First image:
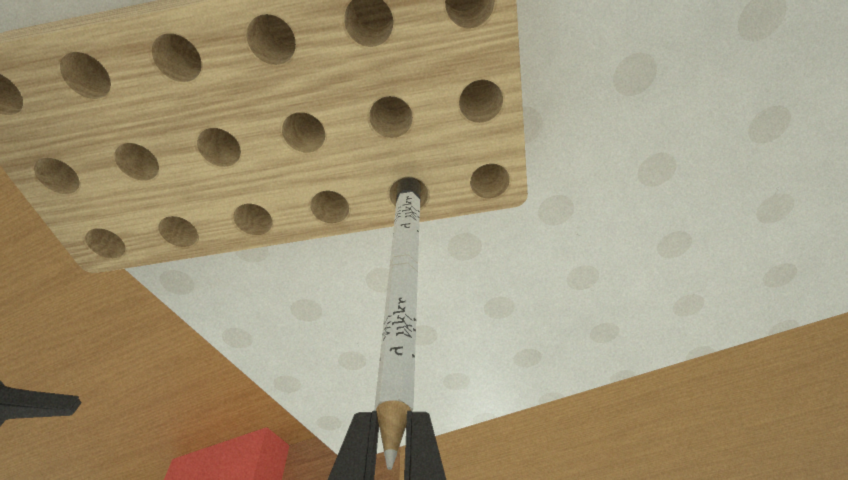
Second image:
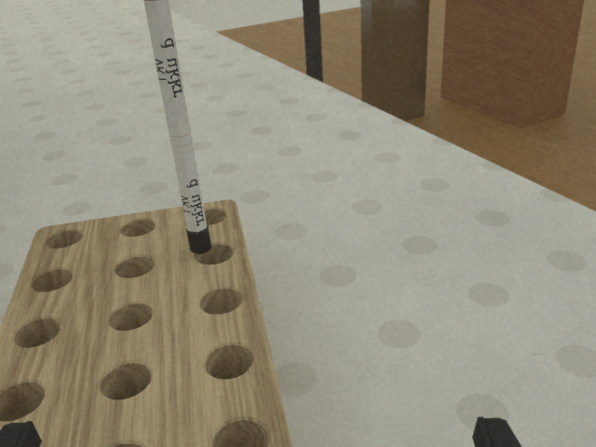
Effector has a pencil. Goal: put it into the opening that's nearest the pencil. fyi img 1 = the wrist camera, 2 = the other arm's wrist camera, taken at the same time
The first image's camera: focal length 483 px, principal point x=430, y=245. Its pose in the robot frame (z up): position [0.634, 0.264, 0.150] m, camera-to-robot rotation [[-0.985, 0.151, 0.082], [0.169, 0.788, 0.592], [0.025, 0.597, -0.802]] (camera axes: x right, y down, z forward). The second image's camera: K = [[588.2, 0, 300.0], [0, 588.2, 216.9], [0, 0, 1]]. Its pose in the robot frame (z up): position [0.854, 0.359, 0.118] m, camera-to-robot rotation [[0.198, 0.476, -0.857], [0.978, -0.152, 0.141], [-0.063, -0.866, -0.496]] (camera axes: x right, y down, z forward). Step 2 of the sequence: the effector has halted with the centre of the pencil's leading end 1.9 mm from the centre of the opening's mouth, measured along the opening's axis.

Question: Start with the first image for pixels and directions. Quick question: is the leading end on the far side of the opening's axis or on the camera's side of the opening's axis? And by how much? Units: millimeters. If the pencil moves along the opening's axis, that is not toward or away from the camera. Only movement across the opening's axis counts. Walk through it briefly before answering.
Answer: The first image: leading end at x=409, y=186, opening at x=408, y=195
The second image: leading end at x=201, y=249, opening at x=214, y=253
Let g be the gap along the axis, d the offset away from the first image's camera, and s the offset to the right in the first image
s ≈ 0.1 mm
In the first image it looks -3.3 mm out along the axis: 0.51 g + 0.86 d = -3.3
In the second image it looks 2.3 mm out along the axis: 0.85 g - 0.12 d + 0.52 s = 2.3
Solving: g = 1.9 mm, d = -5.0 mm
Final answer: 5.0 mm to the camera's side

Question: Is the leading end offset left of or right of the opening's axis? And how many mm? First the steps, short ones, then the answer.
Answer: Leading end at x=409, y=186, opening at x=408, y=195
Gap along the axis ≈ 1.9 mm
Pushed straight in, it lands at x=409, y=184
Its miss has a component of 0.3 px right
Scale that way ≈ 2.66 px/mm
Offset = 0.3 / 2.66 = 0.1 mm
Final answer: 0.1 mm right

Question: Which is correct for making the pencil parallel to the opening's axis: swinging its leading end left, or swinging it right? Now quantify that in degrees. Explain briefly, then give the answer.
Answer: Leading end at x=409, y=186
50 mm back along its center line: x=403, y=273
If it were straight, that would be at x=407, y=273
The difference has a component of 4.4 px left
At about 3.49 px/mm, that's 4.4 / 3.49 = 1.3 mm
Its tail end leans asin(1.3 / 50) = 1° that way, so its leading end points right
Final answer: 1 degree left

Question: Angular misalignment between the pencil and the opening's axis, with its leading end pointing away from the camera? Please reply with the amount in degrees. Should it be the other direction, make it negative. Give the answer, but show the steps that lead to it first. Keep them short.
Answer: If it were straight, the pencil would be seen about 30° from end-on
It's seen about 30° from end-on
Its tail end leans 30 - 30 = 0°
Final answer: 0
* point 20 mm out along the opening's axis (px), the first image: x=408, y=225
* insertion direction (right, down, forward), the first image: [-0.02, -0.60, 0.80]
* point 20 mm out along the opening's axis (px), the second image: x=207, y=209
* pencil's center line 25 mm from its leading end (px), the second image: x=191, y=194
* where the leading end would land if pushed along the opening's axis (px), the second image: x=201, y=253
